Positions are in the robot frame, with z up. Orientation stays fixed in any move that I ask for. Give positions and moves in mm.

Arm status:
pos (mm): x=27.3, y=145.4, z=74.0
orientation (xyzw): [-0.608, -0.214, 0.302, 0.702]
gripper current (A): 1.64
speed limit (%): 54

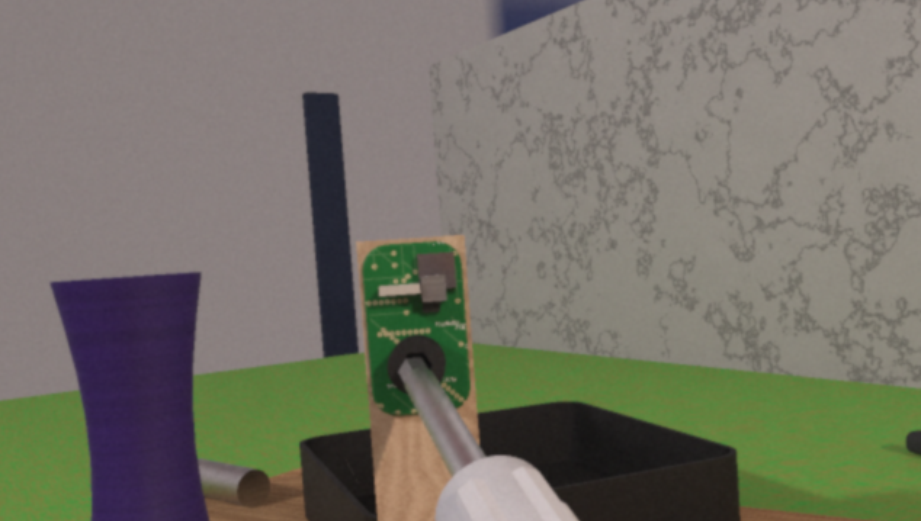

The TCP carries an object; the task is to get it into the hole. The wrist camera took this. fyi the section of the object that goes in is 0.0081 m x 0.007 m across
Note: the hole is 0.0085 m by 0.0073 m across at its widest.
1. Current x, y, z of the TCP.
x=27.3, y=145.4, z=74.0

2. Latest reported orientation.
[-0.608, -0.214, 0.302, 0.702]
